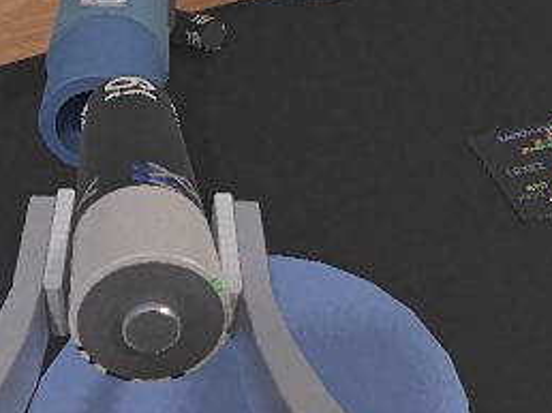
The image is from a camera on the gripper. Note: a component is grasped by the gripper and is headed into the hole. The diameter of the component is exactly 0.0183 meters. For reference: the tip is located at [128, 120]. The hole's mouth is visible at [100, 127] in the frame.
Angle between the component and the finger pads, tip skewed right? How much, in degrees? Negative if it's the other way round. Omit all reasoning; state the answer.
-4
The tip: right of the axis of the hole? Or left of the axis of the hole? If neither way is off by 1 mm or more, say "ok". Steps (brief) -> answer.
Tip at [128, 120], hole at [100, 127]
Gap along the axis ≈ 5.7 mm
Pushed straight in, it lands at [129, 102]
Its miss has a component of 27.6 px right
Scale that way ≈ 4.9 px/mm
Offset = 27.6 / 4.9 = 5.6 mm
Answer: Right
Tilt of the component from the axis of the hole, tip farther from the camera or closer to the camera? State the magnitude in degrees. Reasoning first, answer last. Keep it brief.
If it were straight, the component would be seen about 37° from end-on
It's seen about 20° from end-on
Its tail end leans 37 - 20 = 17° closer to the camera, so its tip points farther from the camera
Answer: 17° farther
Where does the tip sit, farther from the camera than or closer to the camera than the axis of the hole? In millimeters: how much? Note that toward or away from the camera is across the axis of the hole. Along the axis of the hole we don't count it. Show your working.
Tip at [128, 120], hole at [100, 127]
Gap along the axis ≈ 5.7 mm
Pushed straight in, it lands at [129, 102]
Its miss has a component of 26.8 px closer to the camera
Scale that way ≈ 3.91 px/mm
Offset = 26.8 / 3.91 = 6.9 mm
Answer: 6.9 mm closer
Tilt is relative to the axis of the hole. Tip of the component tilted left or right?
Left
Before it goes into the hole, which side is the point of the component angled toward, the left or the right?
It's angled toward the left.
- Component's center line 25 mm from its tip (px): [134, 173]
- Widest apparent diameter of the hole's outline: 91 px
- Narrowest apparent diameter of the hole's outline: 71 px
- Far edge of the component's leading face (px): [125, 162]
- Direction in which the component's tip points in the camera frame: [-0.09, -0.37, 0.93]
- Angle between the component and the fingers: 16°
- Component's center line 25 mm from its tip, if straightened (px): [123, 211]
